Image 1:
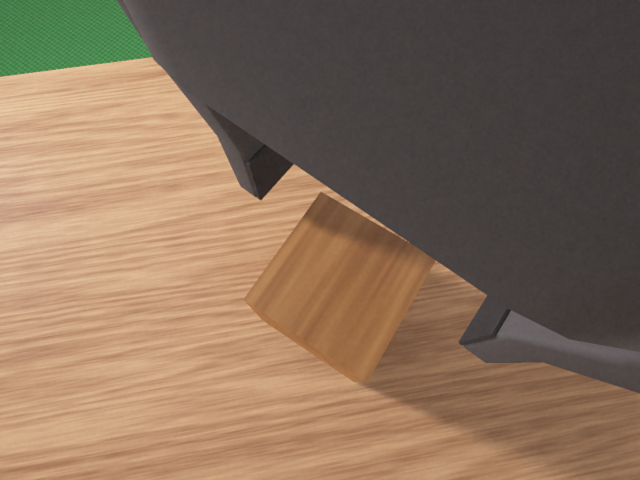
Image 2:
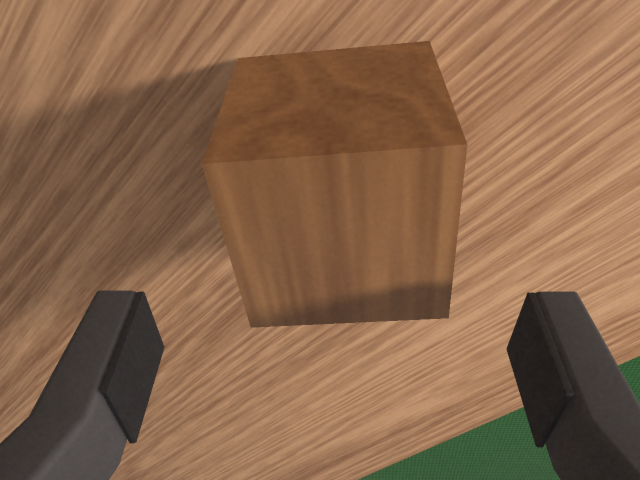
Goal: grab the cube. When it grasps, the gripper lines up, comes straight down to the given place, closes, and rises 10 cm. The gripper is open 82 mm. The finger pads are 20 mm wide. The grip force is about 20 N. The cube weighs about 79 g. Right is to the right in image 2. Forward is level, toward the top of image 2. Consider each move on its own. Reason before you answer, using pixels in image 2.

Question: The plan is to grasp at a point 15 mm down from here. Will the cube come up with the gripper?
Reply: Open fingertips: (170, 273) and (499, 273)
Their height above the table: 45 mm
Way in: clear.
The fingers overlap it by 6 mm from their tips.
Width at the pads: 51 mm
Once gripped, the pads press on it head-on.
Weight: about 79 g
Center of mass: (340, 184), 13 mm horizontally from the middle of where it's gripped
The pads can hold that.
Answer: Yes

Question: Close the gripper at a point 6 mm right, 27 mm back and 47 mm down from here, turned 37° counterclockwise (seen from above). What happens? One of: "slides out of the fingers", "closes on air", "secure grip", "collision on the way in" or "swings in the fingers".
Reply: Open fingertips: (260, 308) and (463, 199)
Their height above the table: 12 mm
Way in: clear.
The fingers overlap it by 38 mm from their tips.
They meet a corner or a slope.
That's too steep for friction to hold.
Answer: slides out of the fingers

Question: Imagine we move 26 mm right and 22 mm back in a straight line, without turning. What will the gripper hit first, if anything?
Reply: Path of the gripper's tip: (333, 320) to (432, 376)
Height above the table: 60 mm to 60 mm
Nothing is in the way.
Answer: Nothing

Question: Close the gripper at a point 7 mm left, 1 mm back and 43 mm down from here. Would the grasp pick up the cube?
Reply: Open fingertips: (171, 204) and (452, 204)
Their height above the table: 16 mm
Way in: clear.
The fingers overlap it by 34 mm from their tips.
Width at the pads: 50 mm
Once gripped, the pads press on it head-on.
Weight: about 79 g
Center of mass: (340, 184), 15 mm horizontally from the middle of where it's gripped
The pads can hold that.
Answer: Yes

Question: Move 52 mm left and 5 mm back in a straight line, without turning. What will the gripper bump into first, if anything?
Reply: Path of the gripper's tip: (333, 320) to (111, 330)
Height above the table: 60 mm to 60 mm
Nothing is in the way.
Answer: Nothing

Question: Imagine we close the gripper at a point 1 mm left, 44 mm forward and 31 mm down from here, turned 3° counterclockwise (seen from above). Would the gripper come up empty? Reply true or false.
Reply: Open fingertips: (146, 91) and (525, 65)
Their height above the table: 29 mm
Way in: clear.
The fingers overlap it by 22 mm from their tips.
Width at the pads: 50 mm
Once gripped, the pads press on it head-on.
Weight: about 79 g
Center of mass: (340, 184), 25 mm horizontally from the middle of where it's gripped
The pads can hold that.
Answer: false
